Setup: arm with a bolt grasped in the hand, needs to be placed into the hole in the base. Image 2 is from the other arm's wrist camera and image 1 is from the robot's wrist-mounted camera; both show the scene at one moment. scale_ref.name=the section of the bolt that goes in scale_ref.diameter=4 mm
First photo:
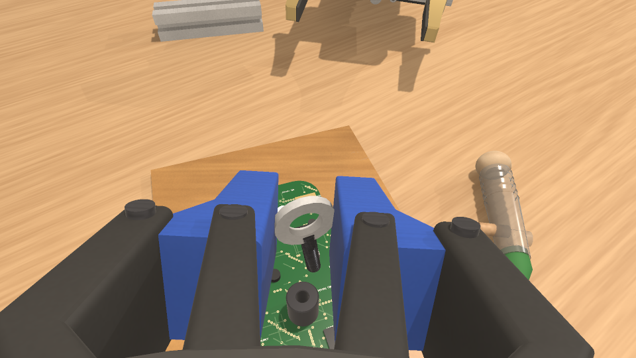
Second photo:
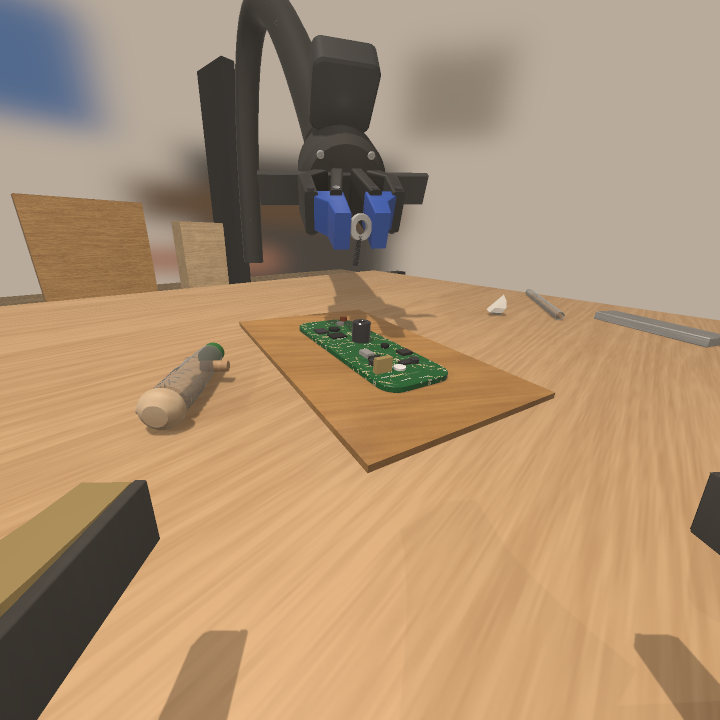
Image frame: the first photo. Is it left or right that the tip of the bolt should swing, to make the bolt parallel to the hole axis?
left
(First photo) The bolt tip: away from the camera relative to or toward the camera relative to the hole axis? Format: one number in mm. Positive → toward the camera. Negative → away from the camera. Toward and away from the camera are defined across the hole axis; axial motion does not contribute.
+6.4
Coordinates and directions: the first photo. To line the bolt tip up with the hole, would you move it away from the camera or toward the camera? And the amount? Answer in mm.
6.4 mm away
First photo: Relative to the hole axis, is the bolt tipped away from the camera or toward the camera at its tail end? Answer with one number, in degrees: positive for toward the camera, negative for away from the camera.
0
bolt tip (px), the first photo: [313, 266]
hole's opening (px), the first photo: [302, 296]
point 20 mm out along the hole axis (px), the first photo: [300, 268]
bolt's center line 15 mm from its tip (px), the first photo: [307, 236]
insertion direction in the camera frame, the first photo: [-0.01, 0.66, 0.75]
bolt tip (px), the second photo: [355, 265]
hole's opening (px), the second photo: [361, 321]
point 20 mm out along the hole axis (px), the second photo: [363, 289]
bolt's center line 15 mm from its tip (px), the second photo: [359, 239]
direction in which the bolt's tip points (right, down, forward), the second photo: [-0.13, 0.93, 0.35]
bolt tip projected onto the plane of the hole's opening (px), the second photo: [353, 318]
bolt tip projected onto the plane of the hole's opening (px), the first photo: [313, 314]
